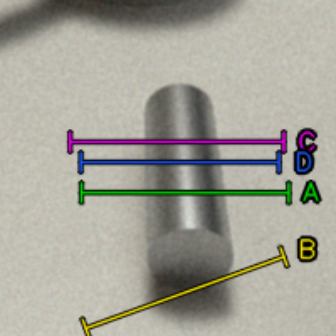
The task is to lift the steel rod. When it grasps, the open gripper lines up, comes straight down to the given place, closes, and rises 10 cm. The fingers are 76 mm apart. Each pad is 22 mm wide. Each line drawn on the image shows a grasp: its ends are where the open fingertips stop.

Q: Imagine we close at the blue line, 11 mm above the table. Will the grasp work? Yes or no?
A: Yes
